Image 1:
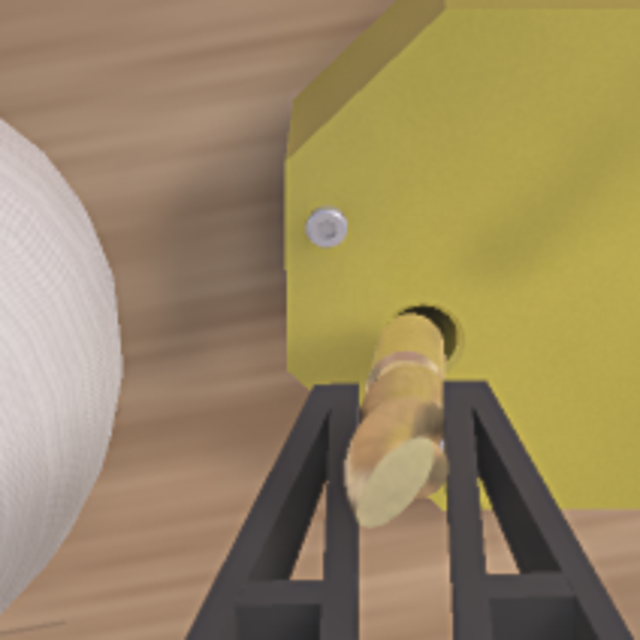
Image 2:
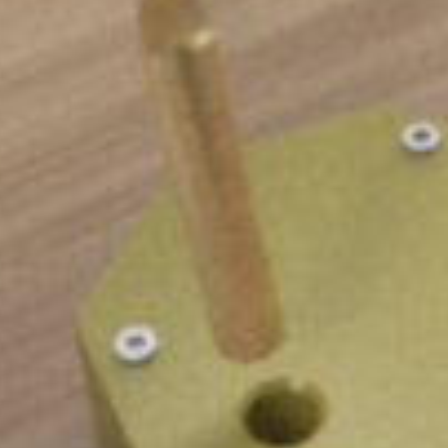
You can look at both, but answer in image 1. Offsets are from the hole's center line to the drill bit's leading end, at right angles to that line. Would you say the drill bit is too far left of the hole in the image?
Yes
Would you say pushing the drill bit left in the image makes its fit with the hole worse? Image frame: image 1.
Yes
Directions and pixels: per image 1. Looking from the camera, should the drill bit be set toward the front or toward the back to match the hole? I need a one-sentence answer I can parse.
It should be set toward the back.
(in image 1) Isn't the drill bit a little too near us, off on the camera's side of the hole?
Yes
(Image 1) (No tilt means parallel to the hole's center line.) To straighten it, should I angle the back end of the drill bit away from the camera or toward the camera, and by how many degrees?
Away from the camera, 20.9 degrees
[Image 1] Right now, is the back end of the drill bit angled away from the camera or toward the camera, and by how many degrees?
Toward the camera, 20.9 degrees
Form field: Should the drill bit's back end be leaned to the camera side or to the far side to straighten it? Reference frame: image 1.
The back end should be leaned 20.9° to the far side.
